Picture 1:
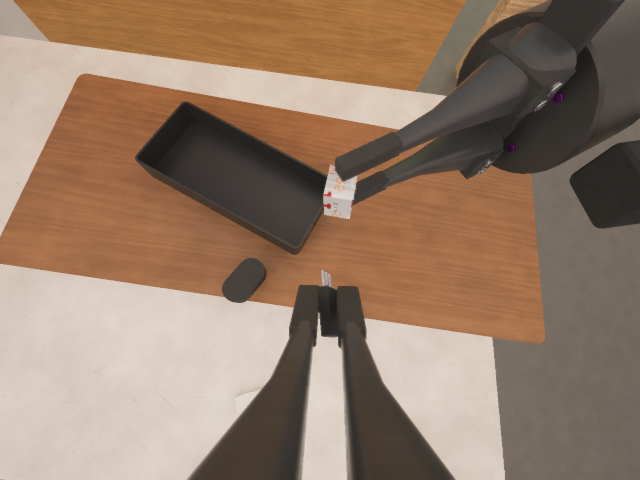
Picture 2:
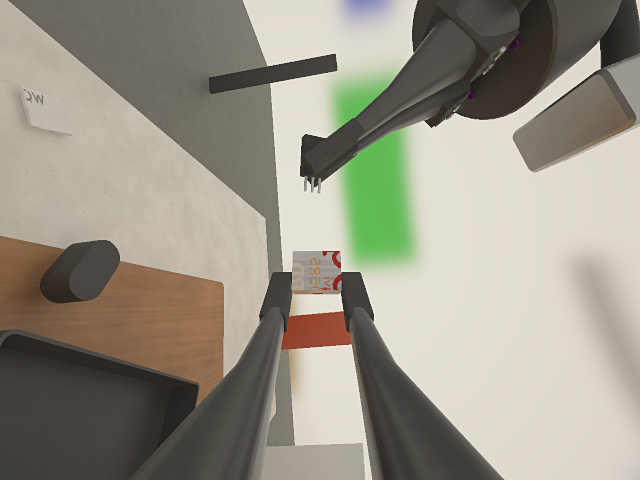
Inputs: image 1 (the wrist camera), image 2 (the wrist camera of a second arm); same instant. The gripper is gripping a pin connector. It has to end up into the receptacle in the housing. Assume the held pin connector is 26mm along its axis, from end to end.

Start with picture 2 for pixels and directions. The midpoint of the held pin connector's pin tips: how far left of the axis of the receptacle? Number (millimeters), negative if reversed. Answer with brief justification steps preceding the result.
Tip at (312, 192), receptacle at (316, 255)
Gap along the axis ≈ 30.0 mm
Pushed straight in, it lands at (311, 254)
Its miss has a component of 4.9 px left
Scale that way ≈ 2.31 px/mm
Offset = 4.9 / 2.31 = 2.1 mm
Final answer: 2.1
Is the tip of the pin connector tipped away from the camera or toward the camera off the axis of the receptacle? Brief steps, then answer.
Tip at (312, 192)
20 mm back along its center line: (314, 150)
If it were straight, that would be at (312, 156)
The difference has a component of 7.5 px toward the camera
At about 1.28 px/mm, that's 7.5 / 1.28 = 5.9 mm
Its tail end leans asin(5.9 / 20) = 17° that way, so its tip points away from the camera
Final answer: Away
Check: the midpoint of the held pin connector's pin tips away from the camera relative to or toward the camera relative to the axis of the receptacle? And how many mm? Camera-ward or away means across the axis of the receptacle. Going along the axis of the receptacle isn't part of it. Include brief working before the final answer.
Picture 2: tip at (312, 192), receptacle at (316, 255)
Picture 1: tip at (326, 272), receptacle at (335, 207)
Let g be the gap along the axis, d the offset away from picture 2's camera, and s the offset to the right in picture 2
s ≈ -2.1 mm
In picture 2 it looks 29.3 mm out along the axis: 0.96 g - 0.27 d = 29.3
In picture 1 it looks 1.7 mm across the axis (right is positive): -1.0 d - 0.08 s = 1.7
Solving: g = 30.1 mm, d = -1.5 mm
Final answer: 1.5 mm toward
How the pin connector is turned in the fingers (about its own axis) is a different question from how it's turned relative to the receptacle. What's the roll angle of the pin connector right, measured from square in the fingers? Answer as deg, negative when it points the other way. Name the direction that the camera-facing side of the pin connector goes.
23
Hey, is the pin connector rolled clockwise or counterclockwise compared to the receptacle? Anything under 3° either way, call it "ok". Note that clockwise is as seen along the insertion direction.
Counterclockwise
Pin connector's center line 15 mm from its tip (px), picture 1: (329, 307)
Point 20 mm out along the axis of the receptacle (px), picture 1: (327, 248)
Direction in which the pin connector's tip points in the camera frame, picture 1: [-0.08, -0.91, 0.41]
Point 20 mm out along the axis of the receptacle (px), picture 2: (316, 213)
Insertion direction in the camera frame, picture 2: [0.00, 0.94, -0.34]
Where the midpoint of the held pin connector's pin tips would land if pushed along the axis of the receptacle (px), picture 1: (338, 210)
